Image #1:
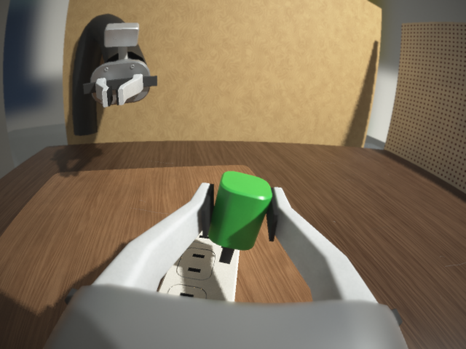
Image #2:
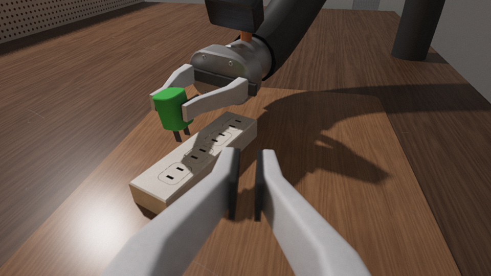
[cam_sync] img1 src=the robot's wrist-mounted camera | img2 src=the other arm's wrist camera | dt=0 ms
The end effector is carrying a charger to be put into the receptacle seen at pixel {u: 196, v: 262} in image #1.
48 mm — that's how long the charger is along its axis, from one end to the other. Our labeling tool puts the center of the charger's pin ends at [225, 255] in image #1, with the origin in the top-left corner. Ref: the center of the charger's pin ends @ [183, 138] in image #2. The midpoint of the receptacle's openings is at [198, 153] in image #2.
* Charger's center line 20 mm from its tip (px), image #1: [233, 229]
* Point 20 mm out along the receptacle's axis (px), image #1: [195, 239]
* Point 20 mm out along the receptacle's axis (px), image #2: [196, 136]
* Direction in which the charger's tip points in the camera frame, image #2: [0.16, 0.84, 0.52]
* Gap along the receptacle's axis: 11 mm
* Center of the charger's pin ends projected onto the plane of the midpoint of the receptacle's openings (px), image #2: [185, 147]
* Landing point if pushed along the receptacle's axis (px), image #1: [224, 267]
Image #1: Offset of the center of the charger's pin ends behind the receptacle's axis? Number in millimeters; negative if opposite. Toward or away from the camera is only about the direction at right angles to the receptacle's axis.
-4
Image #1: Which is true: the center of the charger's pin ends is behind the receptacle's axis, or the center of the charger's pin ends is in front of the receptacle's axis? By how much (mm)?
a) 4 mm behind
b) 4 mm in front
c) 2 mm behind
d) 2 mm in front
b
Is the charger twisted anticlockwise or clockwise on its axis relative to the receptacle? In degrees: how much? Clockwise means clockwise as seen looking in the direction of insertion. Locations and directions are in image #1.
2° anticlockwise
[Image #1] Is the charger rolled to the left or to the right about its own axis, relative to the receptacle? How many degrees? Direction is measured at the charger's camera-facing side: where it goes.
2° right
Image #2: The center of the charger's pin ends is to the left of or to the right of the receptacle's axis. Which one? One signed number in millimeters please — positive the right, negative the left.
-12
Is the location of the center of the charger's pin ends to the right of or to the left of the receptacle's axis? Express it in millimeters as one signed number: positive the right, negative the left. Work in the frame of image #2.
-12
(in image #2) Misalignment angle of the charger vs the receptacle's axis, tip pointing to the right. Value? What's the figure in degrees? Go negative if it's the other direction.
+9
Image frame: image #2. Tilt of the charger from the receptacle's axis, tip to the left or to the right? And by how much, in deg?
9° right
